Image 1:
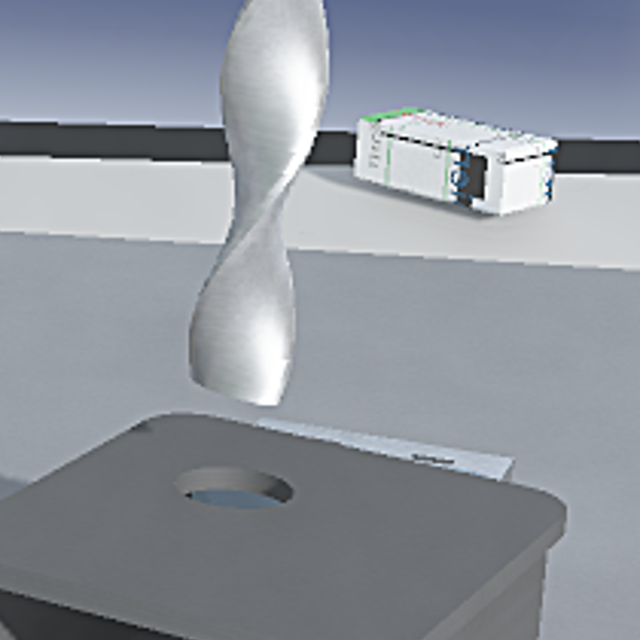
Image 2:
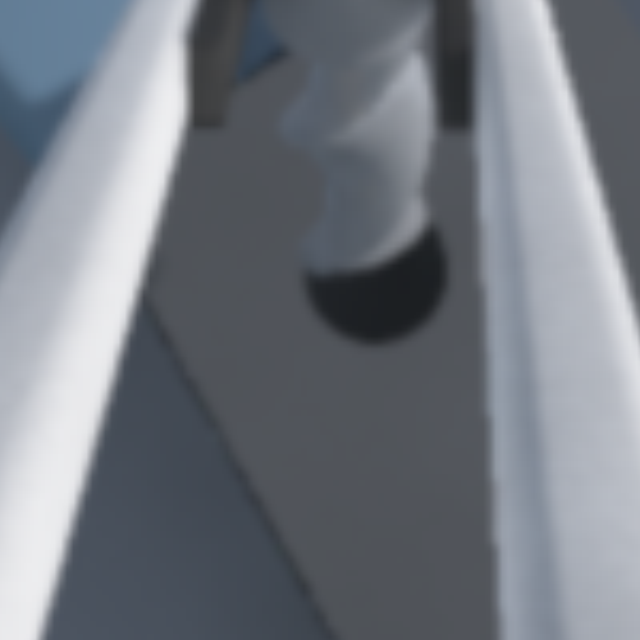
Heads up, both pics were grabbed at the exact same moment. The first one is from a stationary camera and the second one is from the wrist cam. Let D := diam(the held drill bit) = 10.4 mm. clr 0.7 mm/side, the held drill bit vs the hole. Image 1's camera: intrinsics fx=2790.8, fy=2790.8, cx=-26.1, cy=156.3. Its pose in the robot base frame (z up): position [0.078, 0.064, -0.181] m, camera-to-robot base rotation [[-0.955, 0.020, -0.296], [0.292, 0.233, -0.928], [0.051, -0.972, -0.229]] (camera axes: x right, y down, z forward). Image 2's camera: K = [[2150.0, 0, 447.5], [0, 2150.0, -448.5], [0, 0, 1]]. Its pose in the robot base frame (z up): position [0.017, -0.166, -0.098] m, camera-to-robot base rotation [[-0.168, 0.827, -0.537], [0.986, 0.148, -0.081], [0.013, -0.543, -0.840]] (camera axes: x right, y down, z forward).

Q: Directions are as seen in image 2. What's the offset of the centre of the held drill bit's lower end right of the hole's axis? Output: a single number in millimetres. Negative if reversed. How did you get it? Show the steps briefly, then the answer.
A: Bottom at (361, 235), hole at (376, 268)
Gap along the axis ≈ 9.7 mm
Pushed straight in, it lands at (363, 269)
Its miss has a component of 12.2 px left
Scale that way ≈ 12.45 px/mm
Offset = 12.2 / 12.45 = 1.0 mm
=> -1.0

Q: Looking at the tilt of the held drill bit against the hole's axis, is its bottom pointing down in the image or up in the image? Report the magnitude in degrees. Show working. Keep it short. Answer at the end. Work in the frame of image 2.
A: Bottom at (361, 235)
30 mm back along its center line: (353, 84)
If it were straight, that would be at (351, 108)
The difference has a component of 24.5 px up in the image
At about 15.04 px/mm, that's 24.5 / 15.04 = 1.6 mm
Its top leans asin(1.6 / 30) = 3° that way, so its bottom points down in the image
=> Down, 3°

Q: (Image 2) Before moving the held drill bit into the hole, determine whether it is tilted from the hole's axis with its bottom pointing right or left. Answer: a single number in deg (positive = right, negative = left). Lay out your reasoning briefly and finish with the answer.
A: Bottom at (361, 235)
30 mm back along its center line: (353, 84)
If it were straight, that would be at (351, 108)
The difference has a component of 1.0 px right
At about 15.39 px/mm, that's 1.0 / 15.39 = 0.1 mm
Its top leans asin(0.1 / 30) = 0° that way
=> 0

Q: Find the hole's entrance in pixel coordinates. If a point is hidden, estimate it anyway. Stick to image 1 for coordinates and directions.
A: (233, 487)

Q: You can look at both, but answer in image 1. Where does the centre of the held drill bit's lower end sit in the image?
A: (235, 390)

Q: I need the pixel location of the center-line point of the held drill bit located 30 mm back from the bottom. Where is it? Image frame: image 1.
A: (272, 91)

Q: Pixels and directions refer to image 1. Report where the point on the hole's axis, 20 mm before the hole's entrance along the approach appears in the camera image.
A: (248, 292)

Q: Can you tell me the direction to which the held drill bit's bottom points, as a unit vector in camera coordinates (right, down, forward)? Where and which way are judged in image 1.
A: [-0.10, 0.97, 0.21]

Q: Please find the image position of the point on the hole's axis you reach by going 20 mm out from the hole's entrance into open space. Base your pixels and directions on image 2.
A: (371, 196)

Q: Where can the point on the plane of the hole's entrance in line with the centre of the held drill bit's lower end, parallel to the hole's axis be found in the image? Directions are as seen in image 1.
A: (228, 484)
